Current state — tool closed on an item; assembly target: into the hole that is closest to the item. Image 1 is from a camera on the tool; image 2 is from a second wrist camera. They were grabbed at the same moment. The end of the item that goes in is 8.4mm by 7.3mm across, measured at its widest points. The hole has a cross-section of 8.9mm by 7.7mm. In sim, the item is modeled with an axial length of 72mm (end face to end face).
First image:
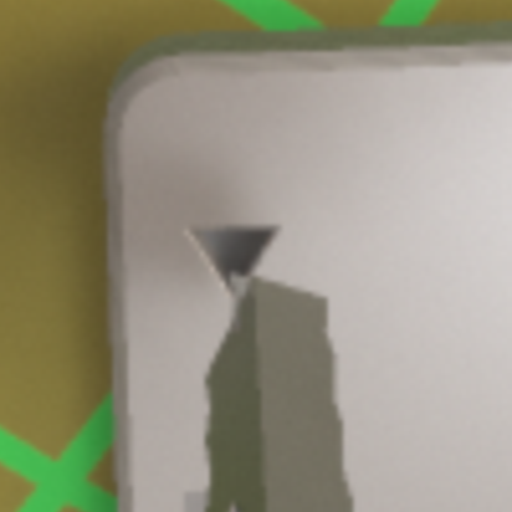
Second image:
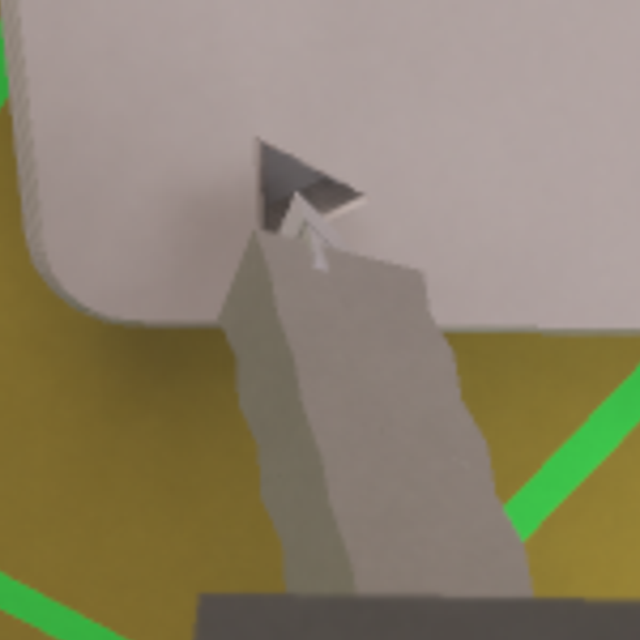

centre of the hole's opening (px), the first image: (233, 253)
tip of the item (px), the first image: (263, 303)
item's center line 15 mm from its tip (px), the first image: (268, 393)
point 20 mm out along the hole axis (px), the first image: (238, 324)
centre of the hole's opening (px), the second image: (295, 197)
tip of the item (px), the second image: (306, 247)
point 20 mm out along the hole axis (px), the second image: (281, 346)
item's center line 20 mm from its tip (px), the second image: (356, 411)
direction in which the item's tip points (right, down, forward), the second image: [-0.20, -0.65, 0.74]
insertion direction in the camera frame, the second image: [0.00, -0.65, 0.76]
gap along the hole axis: 11.3 mm
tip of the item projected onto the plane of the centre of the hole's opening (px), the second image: (313, 167)
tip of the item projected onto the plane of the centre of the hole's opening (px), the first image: (258, 264)
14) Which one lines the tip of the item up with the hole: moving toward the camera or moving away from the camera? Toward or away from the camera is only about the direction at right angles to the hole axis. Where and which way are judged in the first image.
toward
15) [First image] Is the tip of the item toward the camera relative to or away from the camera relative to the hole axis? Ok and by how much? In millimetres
1.6 mm away
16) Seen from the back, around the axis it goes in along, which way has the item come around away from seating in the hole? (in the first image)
Clockwise
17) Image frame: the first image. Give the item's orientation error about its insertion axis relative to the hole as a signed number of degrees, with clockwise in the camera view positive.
22°
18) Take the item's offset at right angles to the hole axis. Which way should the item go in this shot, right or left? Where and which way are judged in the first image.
It should go left.
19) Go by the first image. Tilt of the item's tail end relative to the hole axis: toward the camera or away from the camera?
away
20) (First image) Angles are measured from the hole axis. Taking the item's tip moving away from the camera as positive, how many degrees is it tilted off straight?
-12°
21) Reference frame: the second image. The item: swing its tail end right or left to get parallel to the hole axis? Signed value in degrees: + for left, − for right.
12
